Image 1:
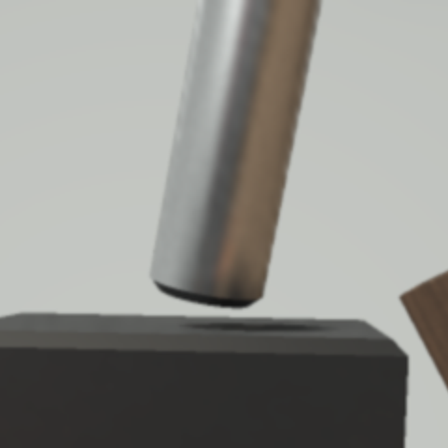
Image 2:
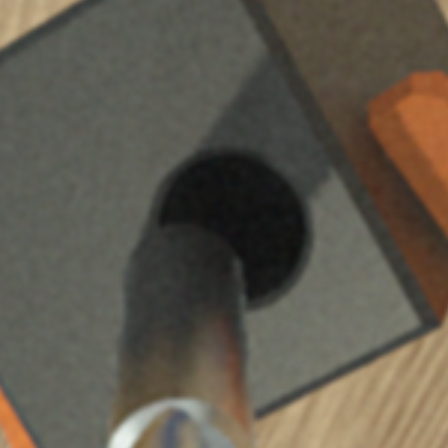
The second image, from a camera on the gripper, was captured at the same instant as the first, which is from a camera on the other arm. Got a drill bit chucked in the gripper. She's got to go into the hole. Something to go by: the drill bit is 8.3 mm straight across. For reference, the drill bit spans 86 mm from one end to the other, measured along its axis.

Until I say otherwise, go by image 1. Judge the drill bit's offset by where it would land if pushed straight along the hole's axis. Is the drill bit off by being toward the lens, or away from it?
Toward the lens, 1.0 mm.
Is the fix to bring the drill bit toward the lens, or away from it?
Away from the lens, 1.0 mm.
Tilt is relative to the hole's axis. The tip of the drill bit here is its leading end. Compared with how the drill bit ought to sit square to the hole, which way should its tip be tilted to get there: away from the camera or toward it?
Toward it
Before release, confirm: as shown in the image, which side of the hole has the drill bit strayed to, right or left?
Left
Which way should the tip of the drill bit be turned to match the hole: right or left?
Right
